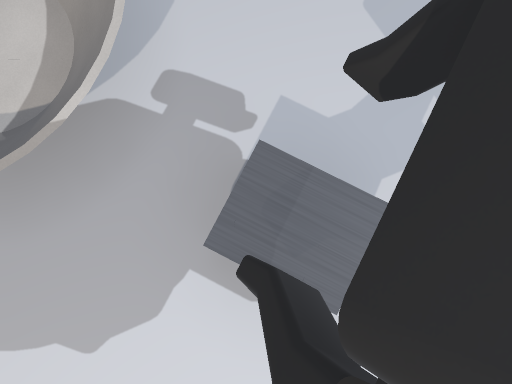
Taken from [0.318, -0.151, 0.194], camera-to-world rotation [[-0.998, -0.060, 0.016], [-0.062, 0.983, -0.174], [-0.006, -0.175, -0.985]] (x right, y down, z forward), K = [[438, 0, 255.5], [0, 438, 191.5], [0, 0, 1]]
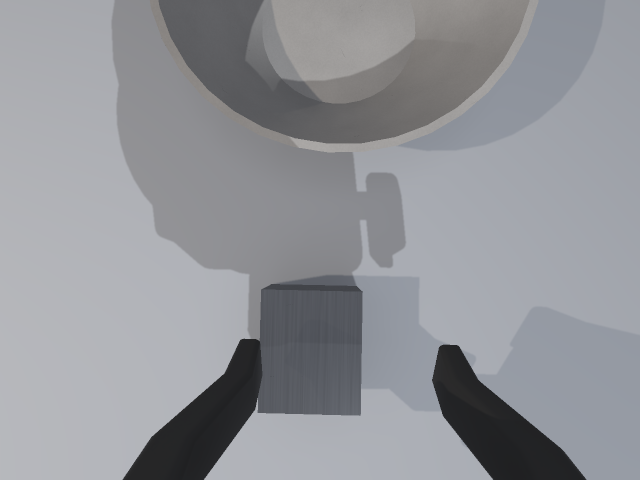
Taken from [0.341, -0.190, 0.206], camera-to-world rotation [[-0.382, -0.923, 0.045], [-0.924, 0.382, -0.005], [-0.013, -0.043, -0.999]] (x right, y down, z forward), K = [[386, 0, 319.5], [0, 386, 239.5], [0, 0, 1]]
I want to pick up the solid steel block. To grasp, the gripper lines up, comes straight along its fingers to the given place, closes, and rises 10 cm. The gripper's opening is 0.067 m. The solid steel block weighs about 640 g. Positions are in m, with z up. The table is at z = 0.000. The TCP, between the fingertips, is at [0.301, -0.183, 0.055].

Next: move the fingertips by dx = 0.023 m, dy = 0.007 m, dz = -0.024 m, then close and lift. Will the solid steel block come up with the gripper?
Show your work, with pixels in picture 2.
Open fingertips: [236, 303] and [385, 307]
Their height above the table: 0.031 m
Way in: clear.
The fingers overlap it by 0.009 m from their tips.
Width at the pads: 0.044 m
Once gripped, the pads press on it head-on.
Weight: about 640 g
Center of mass: [311, 343]
The pads can hold that.
Answer: Yes

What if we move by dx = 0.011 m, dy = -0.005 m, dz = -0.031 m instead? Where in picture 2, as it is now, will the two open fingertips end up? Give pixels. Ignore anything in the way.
[273, 316] and [416, 320]

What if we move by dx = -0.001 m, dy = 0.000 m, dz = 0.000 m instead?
[262, 362] and [436, 367]
